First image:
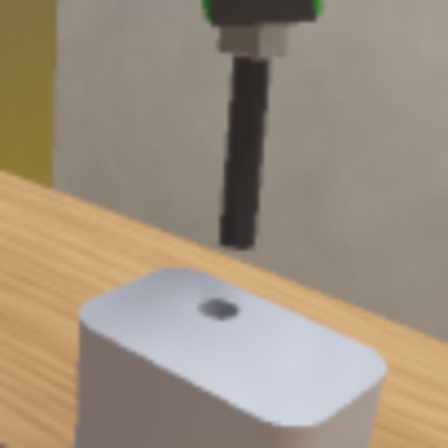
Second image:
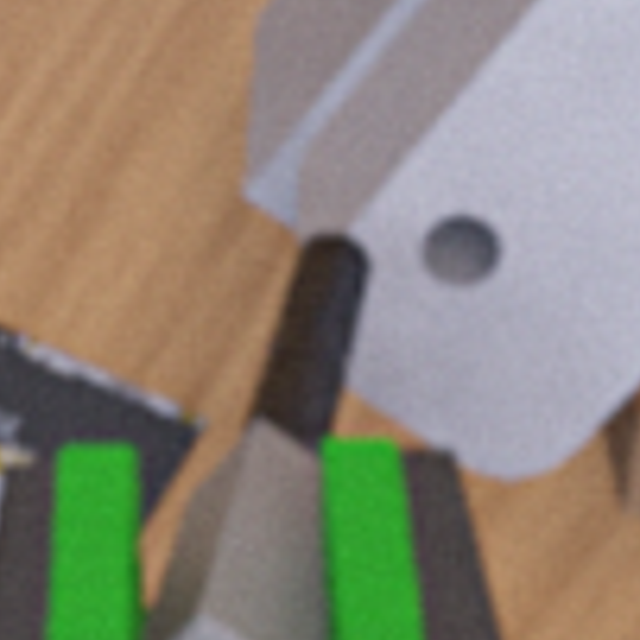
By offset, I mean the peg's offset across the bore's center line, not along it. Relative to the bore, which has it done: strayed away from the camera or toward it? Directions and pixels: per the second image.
toward

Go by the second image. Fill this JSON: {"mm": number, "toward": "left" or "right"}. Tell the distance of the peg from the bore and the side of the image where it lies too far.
{"mm": 13, "toward": "left"}

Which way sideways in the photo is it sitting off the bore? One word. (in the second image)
left

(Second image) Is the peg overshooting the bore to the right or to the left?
left

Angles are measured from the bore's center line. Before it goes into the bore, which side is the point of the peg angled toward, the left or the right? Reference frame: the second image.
It's angled toward the right.

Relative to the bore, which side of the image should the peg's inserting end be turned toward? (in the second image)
Left

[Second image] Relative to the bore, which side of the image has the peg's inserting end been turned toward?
Right
